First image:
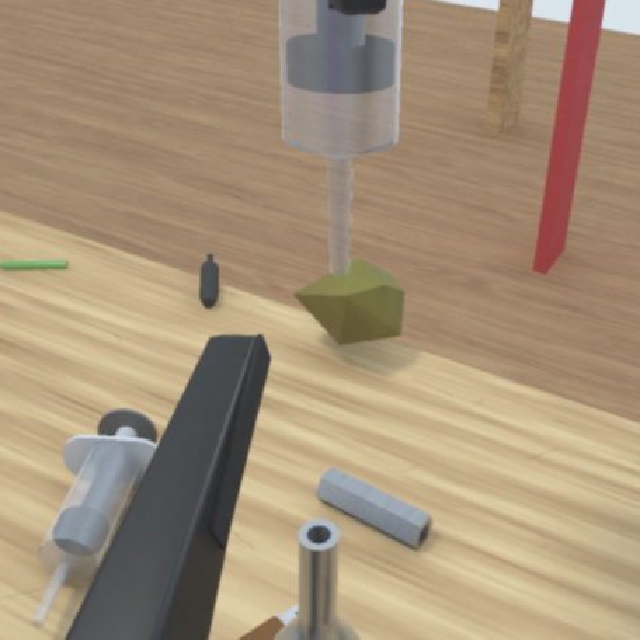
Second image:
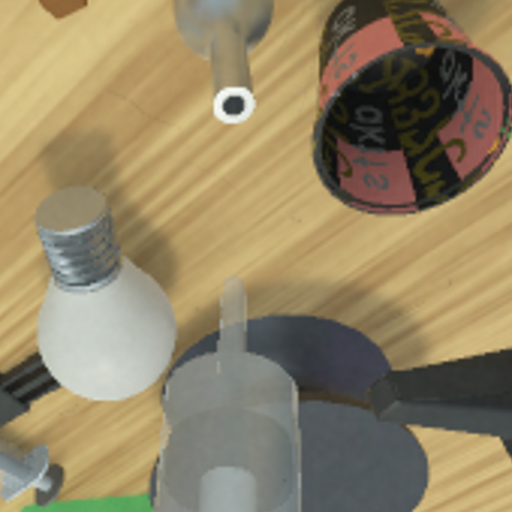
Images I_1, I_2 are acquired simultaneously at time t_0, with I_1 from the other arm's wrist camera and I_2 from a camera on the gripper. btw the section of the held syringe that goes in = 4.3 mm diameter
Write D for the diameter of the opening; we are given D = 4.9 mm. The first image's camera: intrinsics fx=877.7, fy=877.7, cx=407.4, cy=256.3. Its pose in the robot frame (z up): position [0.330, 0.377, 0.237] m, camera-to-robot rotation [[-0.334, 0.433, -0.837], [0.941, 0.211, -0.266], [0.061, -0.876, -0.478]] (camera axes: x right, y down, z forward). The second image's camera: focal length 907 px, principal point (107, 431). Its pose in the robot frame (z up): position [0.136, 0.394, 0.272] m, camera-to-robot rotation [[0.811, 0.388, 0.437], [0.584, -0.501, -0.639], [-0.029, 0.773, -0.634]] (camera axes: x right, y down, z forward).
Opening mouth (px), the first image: (318, 534)
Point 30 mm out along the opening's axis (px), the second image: (243, 195)
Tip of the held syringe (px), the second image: (233, 283)
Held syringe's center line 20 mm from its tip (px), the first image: (340, 162)
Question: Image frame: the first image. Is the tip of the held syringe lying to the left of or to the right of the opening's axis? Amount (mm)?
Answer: Right, 2.8 mm
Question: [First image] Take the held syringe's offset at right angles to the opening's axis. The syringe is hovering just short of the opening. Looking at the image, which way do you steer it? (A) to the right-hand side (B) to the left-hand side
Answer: B
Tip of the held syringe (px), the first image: (339, 271)
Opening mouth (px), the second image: (233, 105)
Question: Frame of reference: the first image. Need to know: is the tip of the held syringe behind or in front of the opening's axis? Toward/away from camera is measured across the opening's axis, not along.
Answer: Behind
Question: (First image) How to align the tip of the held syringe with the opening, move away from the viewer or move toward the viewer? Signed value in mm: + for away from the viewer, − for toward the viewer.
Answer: -4.6
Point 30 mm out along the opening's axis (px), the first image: (321, 417)
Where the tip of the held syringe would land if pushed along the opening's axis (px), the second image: (216, 88)
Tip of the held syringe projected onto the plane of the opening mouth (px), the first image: (332, 517)
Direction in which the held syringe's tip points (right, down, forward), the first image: [-0.04, 0.91, 0.41]
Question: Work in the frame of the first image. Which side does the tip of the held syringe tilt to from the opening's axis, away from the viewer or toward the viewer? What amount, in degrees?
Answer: Toward, 4.3°
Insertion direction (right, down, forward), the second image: [0.03, -0.77, 0.63]
